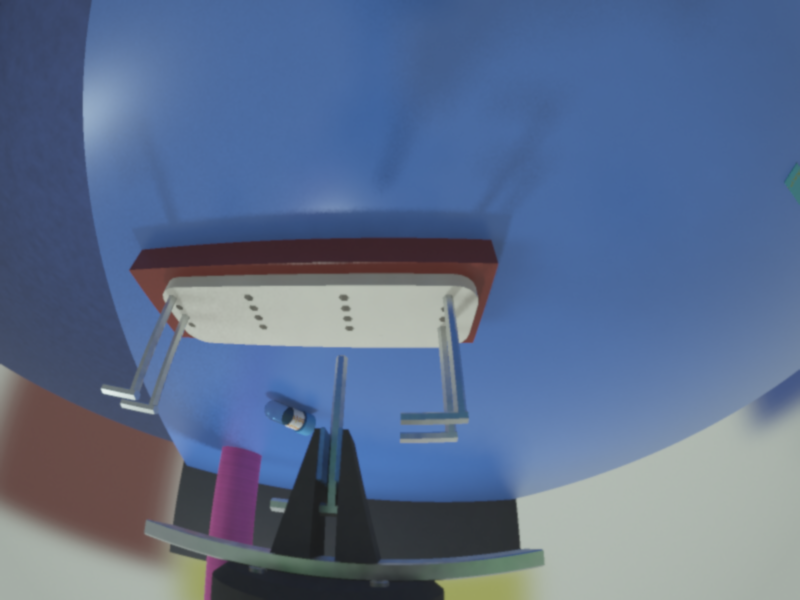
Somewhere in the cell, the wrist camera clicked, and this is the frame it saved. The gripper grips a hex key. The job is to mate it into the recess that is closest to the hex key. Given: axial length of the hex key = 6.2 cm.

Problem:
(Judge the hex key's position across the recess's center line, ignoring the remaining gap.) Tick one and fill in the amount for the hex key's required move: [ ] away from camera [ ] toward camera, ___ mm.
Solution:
Away from camera, 2.1 mm
